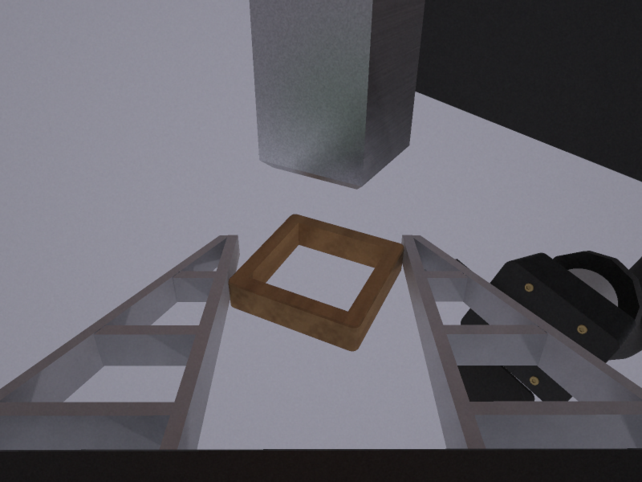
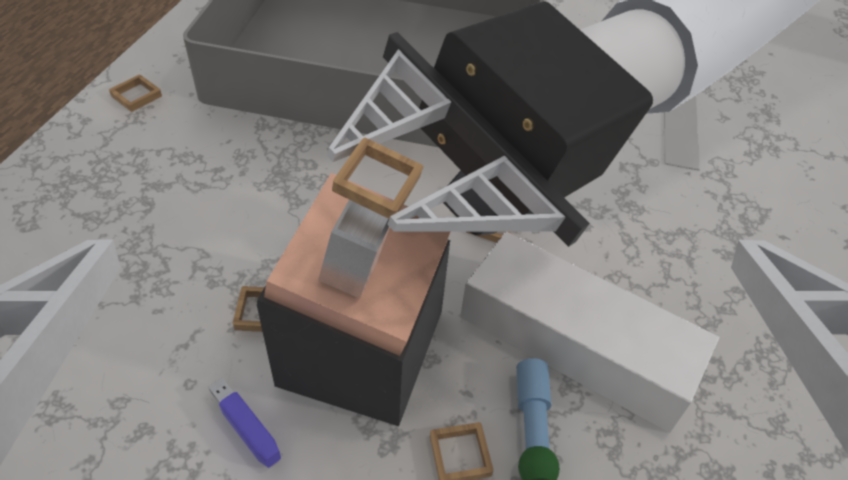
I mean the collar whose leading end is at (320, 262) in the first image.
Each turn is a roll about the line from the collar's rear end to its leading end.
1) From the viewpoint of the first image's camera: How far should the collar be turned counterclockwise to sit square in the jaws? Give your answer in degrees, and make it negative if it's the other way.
+26

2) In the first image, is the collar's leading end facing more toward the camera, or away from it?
Toward

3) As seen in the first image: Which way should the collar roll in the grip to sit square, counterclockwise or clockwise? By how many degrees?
Counterclockwise, 26 deg

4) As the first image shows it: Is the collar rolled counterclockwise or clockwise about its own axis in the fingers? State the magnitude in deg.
Clockwise, 26 deg
